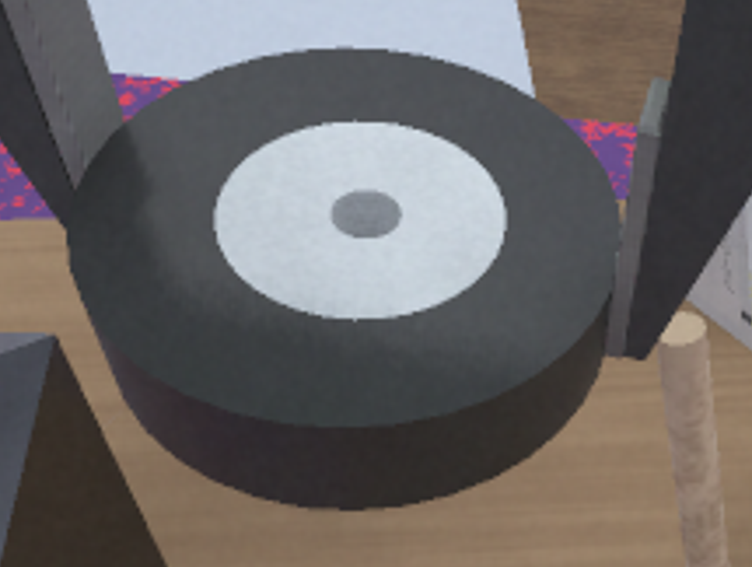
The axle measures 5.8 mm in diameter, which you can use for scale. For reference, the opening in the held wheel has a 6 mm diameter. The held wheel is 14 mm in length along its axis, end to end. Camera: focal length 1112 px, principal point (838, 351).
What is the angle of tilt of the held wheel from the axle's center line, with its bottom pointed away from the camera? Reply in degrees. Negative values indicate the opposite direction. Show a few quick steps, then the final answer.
If it were straight, the held wheel would be seen about 55° from end-on
It's seen about 39° from end-on
Its tail end leans 55 - 39 = 16° closer to the camera, so its bottom points farther from the camera
=> 16

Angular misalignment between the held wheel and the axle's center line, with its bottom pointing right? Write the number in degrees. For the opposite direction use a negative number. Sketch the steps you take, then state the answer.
Bottom at (376, 312)
10 mm back along its center line: (369, 245)
If it were straight, that would be at (348, 229)
The difference has a component of 19.5 px right
At about 11.37 px/mm, that's 19.5 / 11.37 = 1.7 mm
Its tail end leans asin(1.7 / 10) = 10° that way, so its bottom points left
=> -10
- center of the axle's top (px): (680, 328)
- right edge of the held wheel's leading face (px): (603, 291)
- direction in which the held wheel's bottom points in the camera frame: [-0.25, 0.59, 0.76]
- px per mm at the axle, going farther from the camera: 5.7
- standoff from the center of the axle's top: 9.2 mm
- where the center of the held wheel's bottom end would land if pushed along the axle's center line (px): (399, 380)
